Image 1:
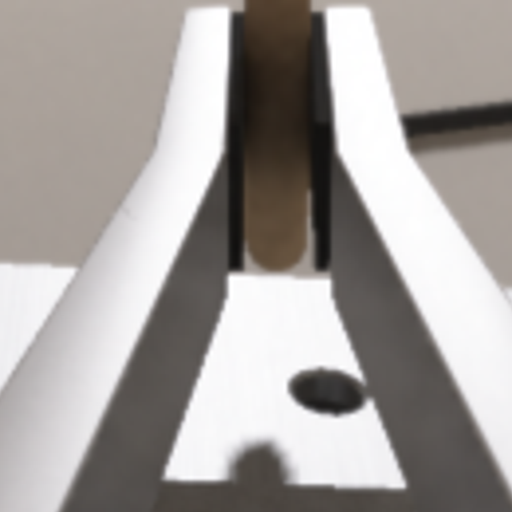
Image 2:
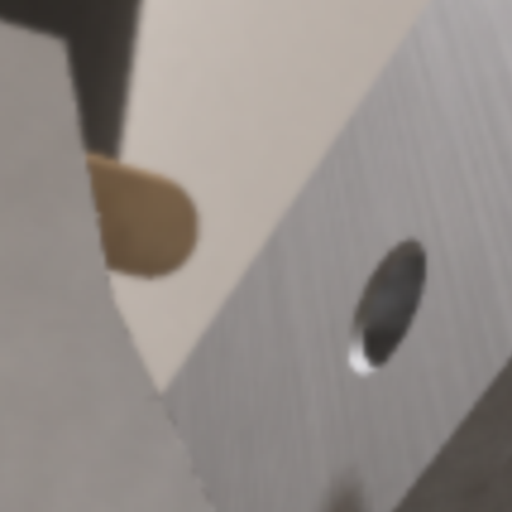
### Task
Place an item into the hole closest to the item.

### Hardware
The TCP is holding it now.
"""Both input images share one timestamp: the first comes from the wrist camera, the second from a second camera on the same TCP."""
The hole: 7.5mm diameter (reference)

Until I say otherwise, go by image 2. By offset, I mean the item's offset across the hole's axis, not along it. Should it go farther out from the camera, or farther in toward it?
Farther in toward the camera, 9 mm.

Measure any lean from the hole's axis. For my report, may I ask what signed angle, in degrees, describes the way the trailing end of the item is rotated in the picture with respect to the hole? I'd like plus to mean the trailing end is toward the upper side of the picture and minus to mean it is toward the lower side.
-9°
